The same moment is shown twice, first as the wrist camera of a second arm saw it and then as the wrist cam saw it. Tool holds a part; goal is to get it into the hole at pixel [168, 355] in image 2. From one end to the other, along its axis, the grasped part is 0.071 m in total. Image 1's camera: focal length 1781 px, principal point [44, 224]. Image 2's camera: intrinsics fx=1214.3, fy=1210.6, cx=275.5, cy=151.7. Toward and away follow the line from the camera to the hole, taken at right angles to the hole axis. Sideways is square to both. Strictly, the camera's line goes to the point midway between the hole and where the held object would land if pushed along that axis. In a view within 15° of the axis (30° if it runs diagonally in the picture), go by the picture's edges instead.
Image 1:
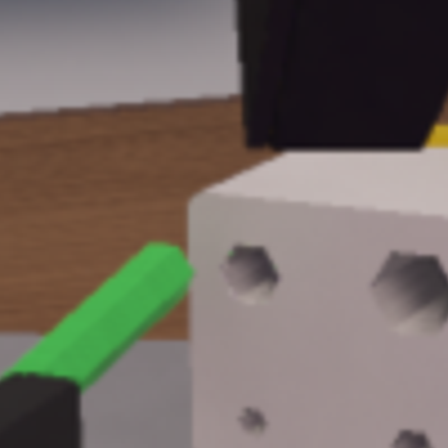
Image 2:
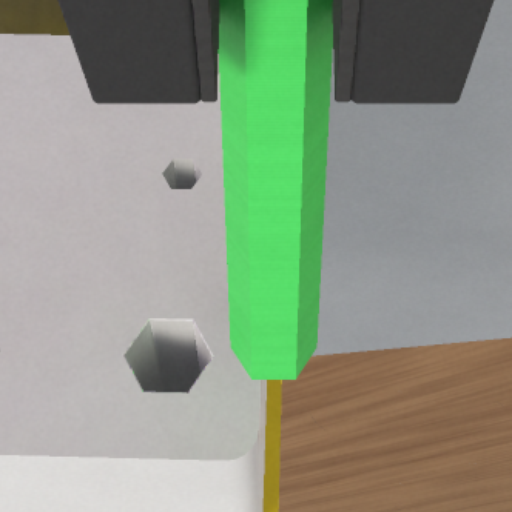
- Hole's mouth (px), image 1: [249, 273]
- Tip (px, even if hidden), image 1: [169, 267]
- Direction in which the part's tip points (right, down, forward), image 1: [0.53, -0.42, 0.74]
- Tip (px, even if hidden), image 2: [273, 350]
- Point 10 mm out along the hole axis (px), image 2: [162, 324]
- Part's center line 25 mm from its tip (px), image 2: [274, 226]
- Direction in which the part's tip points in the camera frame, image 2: [0.00, 0.68, 0.73]
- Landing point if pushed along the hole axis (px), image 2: [273, 361]
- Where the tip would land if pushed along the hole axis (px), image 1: [180, 261]

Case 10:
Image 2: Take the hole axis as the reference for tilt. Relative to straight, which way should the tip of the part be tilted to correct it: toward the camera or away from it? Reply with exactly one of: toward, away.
away

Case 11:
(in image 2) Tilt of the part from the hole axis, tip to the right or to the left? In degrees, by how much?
2° left

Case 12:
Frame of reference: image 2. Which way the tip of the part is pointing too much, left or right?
It points too much to the left.

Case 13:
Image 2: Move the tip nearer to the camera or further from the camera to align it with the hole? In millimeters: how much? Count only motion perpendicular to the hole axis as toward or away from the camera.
2.6 mm further

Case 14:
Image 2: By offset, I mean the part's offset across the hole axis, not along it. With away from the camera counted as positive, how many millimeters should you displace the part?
2.6 mm

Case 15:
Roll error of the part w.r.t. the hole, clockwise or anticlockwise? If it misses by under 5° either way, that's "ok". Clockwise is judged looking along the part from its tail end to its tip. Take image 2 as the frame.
ok
